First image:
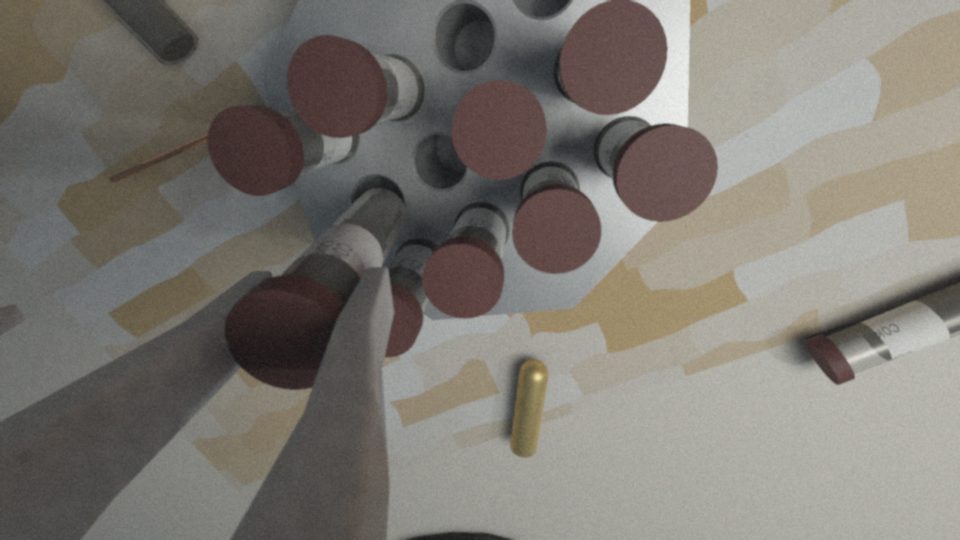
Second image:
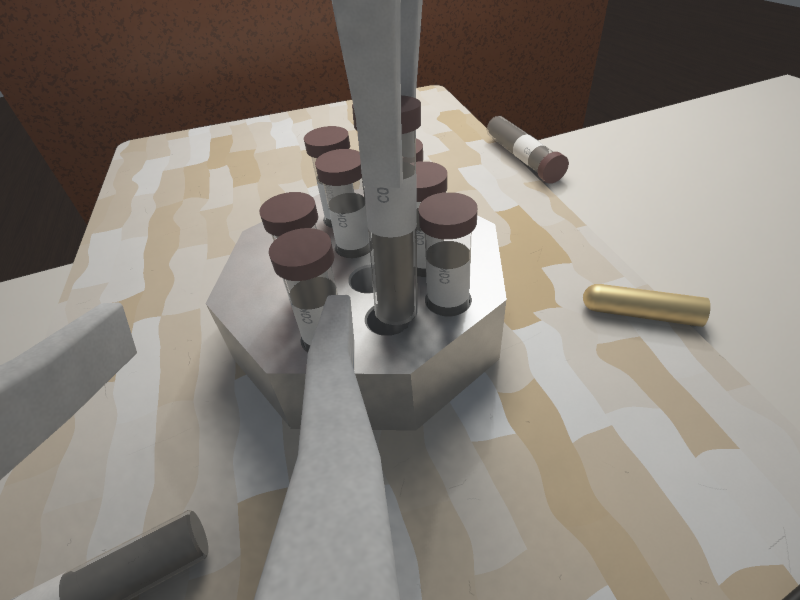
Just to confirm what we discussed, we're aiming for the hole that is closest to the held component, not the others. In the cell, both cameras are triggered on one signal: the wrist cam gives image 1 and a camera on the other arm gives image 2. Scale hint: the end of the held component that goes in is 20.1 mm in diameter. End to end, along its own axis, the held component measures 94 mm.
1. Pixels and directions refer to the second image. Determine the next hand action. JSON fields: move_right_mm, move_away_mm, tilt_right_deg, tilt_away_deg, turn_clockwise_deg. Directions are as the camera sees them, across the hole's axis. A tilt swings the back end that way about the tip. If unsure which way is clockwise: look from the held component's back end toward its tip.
{"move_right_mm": -4.0, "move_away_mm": -0.6, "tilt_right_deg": -3, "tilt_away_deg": -6, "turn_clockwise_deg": 0}

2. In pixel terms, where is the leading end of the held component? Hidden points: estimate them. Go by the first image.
(381, 212)

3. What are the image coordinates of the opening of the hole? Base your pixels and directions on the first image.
(378, 202)

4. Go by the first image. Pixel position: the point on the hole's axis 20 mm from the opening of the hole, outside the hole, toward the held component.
(359, 215)

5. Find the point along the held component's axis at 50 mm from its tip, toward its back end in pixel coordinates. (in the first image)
(346, 259)

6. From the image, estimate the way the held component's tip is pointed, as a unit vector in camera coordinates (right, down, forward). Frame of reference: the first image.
[0.00, -0.41, 0.91]

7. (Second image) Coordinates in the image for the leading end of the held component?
(396, 312)

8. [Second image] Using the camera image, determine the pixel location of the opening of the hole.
(388, 317)

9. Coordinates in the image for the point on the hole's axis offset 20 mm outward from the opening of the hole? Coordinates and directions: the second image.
(384, 286)

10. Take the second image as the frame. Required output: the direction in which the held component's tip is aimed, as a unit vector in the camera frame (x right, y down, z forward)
[0.03, 0.79, 0.61]

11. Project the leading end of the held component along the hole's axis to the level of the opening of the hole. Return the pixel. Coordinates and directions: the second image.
(396, 315)

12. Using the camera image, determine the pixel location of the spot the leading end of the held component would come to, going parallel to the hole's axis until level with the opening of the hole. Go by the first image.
(383, 210)
